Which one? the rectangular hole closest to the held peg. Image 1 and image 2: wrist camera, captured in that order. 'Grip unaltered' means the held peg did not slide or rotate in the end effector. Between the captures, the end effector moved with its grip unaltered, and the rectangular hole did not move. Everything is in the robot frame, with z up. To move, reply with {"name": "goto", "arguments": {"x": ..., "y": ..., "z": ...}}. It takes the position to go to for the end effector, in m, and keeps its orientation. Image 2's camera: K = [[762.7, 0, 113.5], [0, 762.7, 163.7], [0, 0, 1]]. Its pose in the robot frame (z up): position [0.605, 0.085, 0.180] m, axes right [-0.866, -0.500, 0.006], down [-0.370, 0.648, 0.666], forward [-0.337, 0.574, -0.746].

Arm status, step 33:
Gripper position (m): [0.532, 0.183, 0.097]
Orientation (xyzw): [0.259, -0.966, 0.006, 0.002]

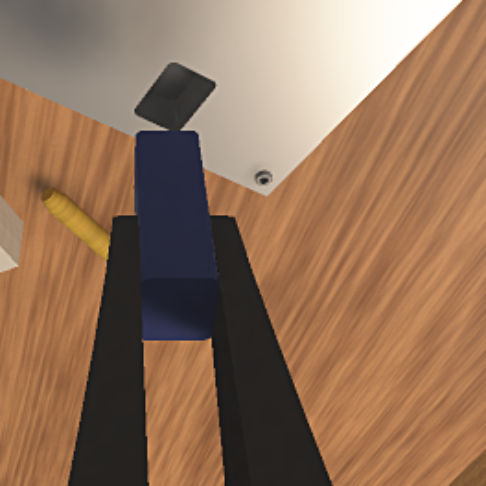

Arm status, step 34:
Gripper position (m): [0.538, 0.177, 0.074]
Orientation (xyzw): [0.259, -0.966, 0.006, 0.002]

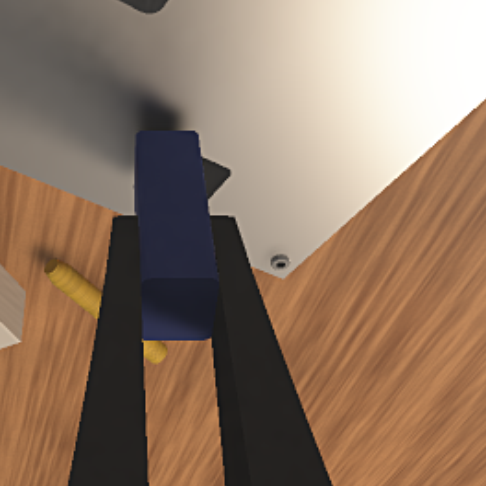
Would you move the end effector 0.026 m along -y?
{"name": "goto", "arguments": {"x": 0.538, "y": 0.151, "z": 0.074}}
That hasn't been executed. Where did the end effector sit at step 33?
[0.532, 0.183, 0.097]
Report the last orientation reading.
[0.259, -0.966, 0.006, 0.002]
